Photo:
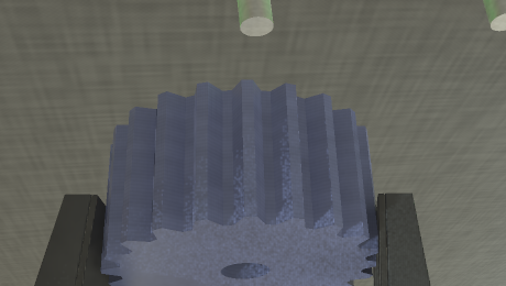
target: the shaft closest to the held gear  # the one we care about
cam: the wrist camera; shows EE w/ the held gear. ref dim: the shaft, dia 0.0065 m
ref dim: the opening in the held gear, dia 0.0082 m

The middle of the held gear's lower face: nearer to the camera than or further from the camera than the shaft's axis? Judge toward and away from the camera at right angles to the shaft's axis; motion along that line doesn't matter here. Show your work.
Leading end at (242, 151), shaft at (256, 26)
Gap along the axis ≈ 23.9 mm
Pushed straight on, it lands at (231, 42)
Its miss has a component of 13.3 px further from the camera
Scale that way ≈ 2.96 px/mm
Offset = 13.3 / 2.96 = 4.5 mm
Answer: Further
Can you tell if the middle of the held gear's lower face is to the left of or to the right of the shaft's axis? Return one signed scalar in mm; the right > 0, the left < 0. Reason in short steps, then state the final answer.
Leading end at (242, 151), shaft at (256, 26)
Gap along the axis ≈ 23.9 mm
Pushed straight on, it lands at (231, 42)
Its miss has a component of 26.7 px to the left
Scale that way ≈ 5.15 px/mm
Offset = 26.7 / 5.15 = 5.2 mm
Answer: -5.2
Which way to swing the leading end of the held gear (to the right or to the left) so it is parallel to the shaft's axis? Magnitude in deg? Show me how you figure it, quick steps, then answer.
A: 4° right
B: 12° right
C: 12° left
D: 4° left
Leading end at (242, 151)
20 mm back along its center line: (245, 254)
If it were straight, that would be at (253, 256)
The difference has a component of 8.0 px to the left
At about 5.9 px/mm, that's 8.0 / 5.9 = 1.4 mm
Its rear end leans asin(1.4 / 20) = 4° that way, so its leading end points to the right
Answer: D
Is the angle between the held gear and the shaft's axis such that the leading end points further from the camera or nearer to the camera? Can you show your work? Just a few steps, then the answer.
If it were straight, the held gear would be seen about 65° from end-on
It's seen about 61° from end-on
Its rear end leans 65 - 61 = 4° nearer to the camera, so its leading end points further from the camera
Answer: Further
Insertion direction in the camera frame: [-0.14, -0.90, 0.40]
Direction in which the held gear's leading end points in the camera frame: [-0.08, -0.88, 0.47]
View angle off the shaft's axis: 55°
